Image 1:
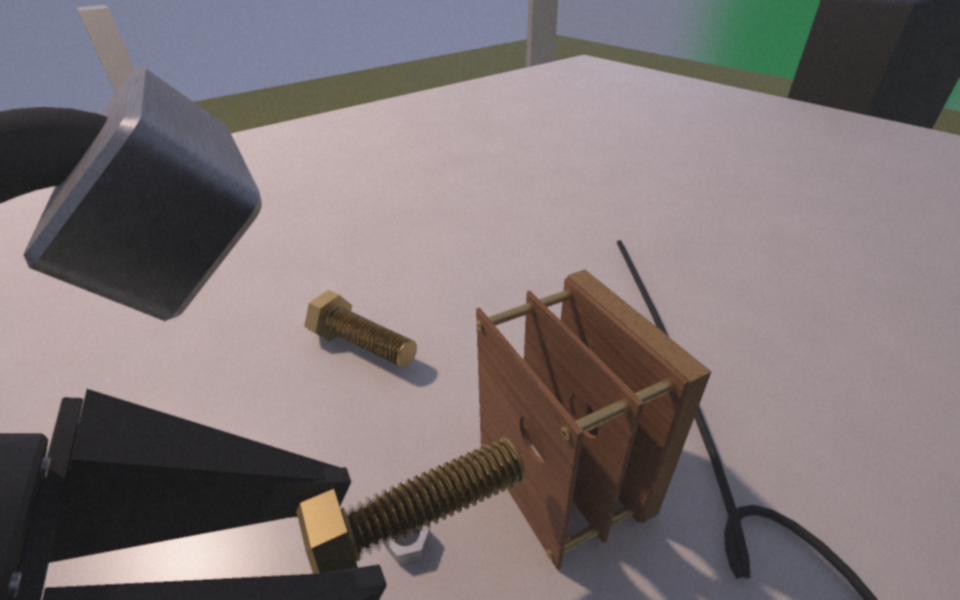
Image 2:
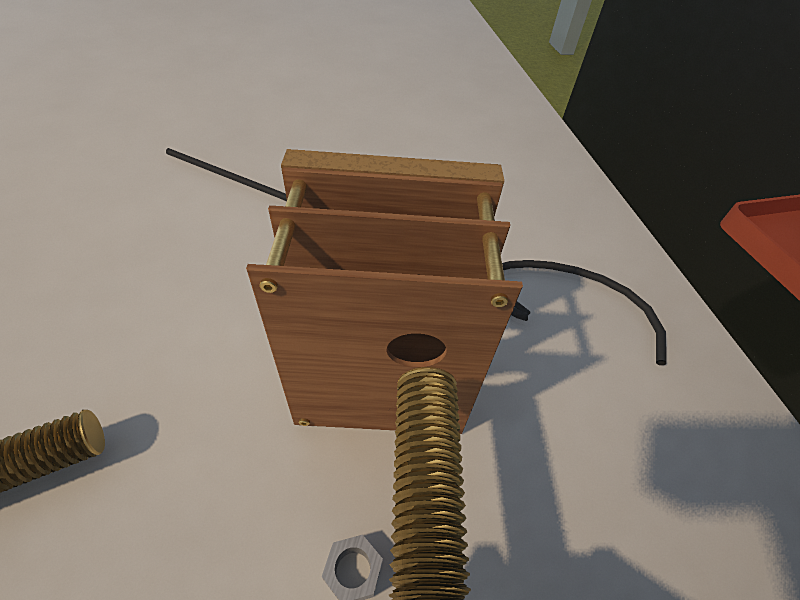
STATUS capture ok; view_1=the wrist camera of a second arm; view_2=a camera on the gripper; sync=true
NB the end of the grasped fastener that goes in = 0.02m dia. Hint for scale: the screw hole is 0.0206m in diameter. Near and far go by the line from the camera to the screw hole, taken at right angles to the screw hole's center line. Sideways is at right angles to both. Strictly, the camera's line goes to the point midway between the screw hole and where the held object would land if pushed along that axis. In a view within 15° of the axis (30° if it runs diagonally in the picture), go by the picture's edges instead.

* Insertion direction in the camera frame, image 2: [0.03, -0.77, 0.64]
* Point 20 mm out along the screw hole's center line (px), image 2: x=415, y=404
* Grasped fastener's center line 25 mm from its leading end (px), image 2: x=427, y=456

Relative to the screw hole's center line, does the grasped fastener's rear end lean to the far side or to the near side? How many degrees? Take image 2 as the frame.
1° to the near side

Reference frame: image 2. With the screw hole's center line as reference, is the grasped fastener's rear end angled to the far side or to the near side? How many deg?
1° to the near side
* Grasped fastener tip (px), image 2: x=426, y=382
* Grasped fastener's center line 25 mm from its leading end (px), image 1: x=458, y=484
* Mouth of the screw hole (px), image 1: x=532, y=439
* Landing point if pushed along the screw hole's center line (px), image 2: x=426, y=354
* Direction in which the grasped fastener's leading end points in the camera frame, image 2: [0.03, -0.75, 0.66]
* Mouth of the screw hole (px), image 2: x=416, y=351
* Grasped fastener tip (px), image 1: x=513, y=459
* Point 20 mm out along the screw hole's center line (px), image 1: x=490, y=459
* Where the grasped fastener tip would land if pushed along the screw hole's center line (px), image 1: x=536, y=448
